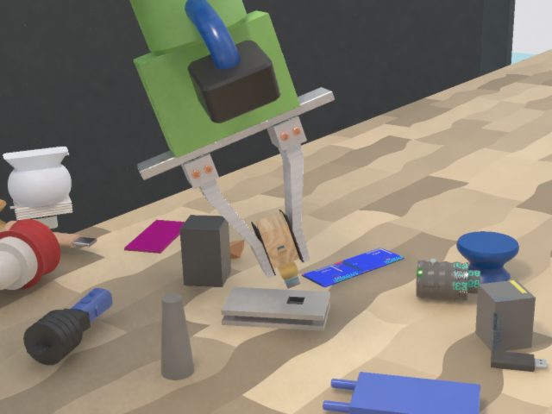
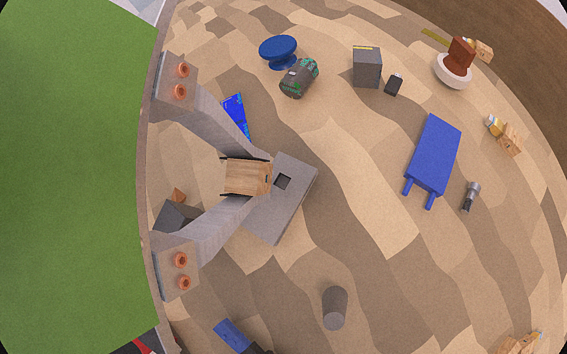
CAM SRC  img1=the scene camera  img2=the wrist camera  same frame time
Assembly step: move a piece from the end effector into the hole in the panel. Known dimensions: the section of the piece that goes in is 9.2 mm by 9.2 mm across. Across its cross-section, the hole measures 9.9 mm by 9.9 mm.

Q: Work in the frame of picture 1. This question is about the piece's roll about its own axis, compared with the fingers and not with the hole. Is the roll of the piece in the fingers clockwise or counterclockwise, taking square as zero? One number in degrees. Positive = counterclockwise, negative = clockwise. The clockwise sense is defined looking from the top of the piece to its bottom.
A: -7

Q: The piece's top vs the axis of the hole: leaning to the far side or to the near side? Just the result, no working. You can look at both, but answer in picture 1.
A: near side

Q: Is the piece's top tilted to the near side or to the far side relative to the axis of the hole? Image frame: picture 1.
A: near side

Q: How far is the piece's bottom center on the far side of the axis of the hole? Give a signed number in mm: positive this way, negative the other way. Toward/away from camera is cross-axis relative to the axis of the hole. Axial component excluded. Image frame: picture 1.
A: 9.3

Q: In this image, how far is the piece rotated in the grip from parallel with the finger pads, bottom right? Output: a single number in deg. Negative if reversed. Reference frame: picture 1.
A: 0

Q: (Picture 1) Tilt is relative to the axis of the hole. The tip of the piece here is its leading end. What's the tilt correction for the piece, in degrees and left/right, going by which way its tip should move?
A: 15° left

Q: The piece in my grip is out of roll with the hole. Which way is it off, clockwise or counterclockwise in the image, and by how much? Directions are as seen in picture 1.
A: Counterclockwise, by 21°.

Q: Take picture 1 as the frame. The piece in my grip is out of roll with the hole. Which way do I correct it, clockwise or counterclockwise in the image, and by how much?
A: Clockwise, by 21°.
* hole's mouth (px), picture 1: (295, 300)
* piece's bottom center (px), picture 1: (292, 283)
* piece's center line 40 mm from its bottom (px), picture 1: (275, 233)
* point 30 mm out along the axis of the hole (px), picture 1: (294, 258)
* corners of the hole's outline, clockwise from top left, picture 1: (289, 296), (304, 297), (302, 304), (287, 303)
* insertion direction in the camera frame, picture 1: [0.03, 0.94, 0.34]
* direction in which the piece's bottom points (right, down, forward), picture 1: [0.29, 0.84, 0.45]
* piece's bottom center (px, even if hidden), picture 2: (267, 176)
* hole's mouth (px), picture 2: (282, 181)
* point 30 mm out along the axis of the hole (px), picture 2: (269, 168)
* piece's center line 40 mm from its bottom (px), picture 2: (247, 176)
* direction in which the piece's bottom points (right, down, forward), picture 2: [0.20, 0.00, 0.98]
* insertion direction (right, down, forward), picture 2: [0.25, 0.29, 0.92]
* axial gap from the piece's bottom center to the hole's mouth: 8.2 mm
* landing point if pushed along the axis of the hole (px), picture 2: (270, 179)
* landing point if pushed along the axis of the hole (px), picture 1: (292, 294)

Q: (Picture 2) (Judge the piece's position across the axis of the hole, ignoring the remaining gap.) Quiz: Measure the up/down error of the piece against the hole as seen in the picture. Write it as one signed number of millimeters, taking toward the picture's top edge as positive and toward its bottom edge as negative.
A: +1.7 mm

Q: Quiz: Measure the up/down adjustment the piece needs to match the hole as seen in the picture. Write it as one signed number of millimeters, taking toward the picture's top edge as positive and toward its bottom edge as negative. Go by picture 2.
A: -1.7 mm
